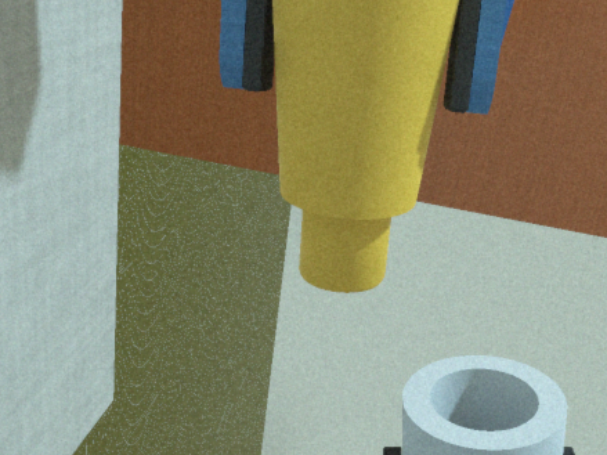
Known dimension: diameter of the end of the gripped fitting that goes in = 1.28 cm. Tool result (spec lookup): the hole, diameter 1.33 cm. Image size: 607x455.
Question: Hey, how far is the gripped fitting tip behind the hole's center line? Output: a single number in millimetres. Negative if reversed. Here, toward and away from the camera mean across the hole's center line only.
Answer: 22.3
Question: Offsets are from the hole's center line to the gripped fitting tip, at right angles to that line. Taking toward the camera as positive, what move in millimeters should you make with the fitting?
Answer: 22.3 mm
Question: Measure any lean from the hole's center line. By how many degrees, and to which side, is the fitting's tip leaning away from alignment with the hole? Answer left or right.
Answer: 6 degrees, left
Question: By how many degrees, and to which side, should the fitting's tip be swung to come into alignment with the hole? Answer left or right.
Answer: 6 degrees, right
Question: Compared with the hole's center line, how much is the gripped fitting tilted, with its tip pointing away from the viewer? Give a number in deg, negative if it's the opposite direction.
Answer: 1
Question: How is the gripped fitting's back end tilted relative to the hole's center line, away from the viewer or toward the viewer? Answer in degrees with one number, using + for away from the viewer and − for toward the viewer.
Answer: -1
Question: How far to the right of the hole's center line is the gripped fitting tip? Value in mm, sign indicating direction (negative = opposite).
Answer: -19.1
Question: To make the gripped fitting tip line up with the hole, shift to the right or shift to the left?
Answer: right
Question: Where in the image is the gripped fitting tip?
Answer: [341, 273]
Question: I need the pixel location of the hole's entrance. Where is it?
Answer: [483, 397]
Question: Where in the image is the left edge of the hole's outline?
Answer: [429, 397]
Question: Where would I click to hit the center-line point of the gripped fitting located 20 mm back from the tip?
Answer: [353, 143]
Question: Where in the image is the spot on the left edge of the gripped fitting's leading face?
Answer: [301, 269]
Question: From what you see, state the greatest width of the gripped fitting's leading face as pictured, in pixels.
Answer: 82 px
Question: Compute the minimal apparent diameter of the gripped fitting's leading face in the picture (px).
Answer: 35 px
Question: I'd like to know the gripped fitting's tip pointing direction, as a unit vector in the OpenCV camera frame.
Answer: [-0.10, 0.93, 0.36]
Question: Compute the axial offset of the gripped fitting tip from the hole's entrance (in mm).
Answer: 6.3 mm
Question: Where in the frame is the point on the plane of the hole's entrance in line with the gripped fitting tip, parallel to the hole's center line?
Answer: [342, 311]
